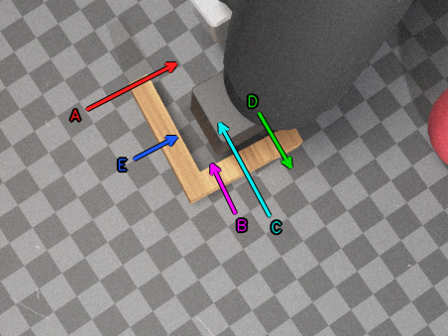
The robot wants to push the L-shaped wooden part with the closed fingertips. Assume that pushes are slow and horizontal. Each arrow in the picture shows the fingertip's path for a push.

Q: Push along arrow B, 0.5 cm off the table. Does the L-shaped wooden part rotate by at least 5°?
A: No
